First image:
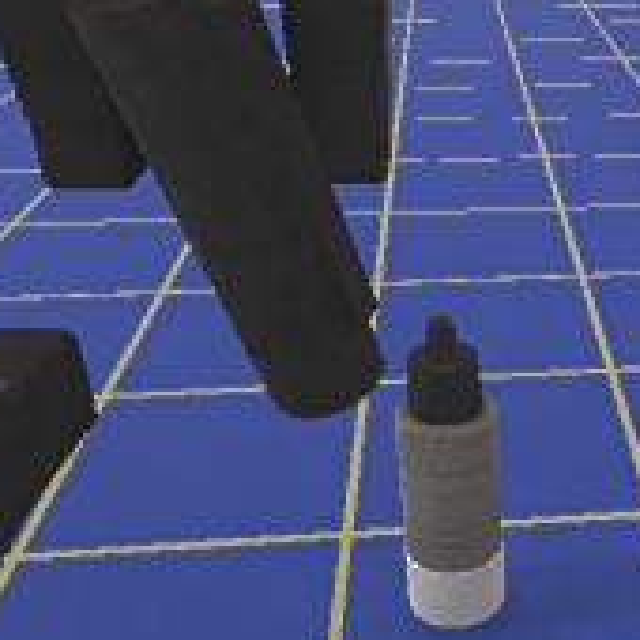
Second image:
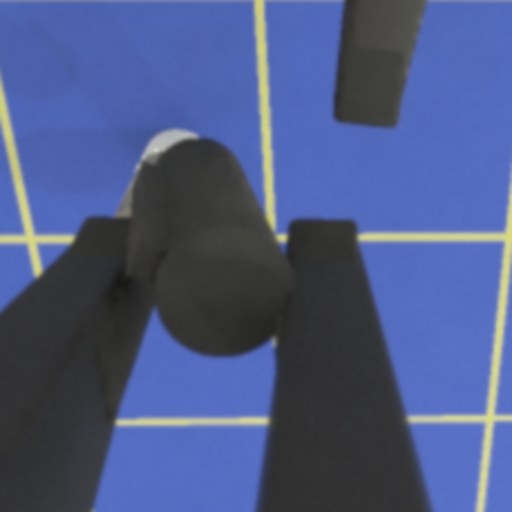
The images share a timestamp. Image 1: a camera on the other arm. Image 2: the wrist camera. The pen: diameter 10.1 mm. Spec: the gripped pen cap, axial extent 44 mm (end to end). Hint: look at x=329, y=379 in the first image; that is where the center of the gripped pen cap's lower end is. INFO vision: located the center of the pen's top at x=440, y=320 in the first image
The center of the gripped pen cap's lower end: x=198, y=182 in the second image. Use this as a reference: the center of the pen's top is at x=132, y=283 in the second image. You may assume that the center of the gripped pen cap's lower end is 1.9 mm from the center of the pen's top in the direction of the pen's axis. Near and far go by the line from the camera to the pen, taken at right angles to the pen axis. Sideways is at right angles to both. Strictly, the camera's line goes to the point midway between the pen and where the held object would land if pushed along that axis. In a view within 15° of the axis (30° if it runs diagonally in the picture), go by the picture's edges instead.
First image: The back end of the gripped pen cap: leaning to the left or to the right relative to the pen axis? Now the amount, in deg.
13 deg left
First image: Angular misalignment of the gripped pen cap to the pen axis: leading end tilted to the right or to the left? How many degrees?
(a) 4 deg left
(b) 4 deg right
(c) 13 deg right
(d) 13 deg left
c
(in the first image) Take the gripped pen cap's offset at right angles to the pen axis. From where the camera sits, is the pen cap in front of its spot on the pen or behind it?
in front
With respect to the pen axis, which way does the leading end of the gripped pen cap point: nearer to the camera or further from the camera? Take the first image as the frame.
further
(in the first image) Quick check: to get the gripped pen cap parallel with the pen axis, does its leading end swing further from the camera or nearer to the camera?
nearer
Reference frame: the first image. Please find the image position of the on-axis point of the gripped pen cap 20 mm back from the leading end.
x=258, y=227
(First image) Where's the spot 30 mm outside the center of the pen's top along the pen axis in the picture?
x=424, y=79
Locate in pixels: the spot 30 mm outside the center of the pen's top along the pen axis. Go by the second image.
x=79, y=415
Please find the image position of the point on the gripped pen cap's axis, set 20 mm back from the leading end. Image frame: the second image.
x=208, y=221
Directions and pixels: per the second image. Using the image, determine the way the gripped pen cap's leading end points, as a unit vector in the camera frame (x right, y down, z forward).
[-0.24, -0.31, 0.92]
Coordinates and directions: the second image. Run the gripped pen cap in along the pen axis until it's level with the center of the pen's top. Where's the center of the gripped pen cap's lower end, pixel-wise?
x=200, y=176
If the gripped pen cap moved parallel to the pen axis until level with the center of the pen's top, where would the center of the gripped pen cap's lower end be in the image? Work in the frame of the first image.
x=331, y=394
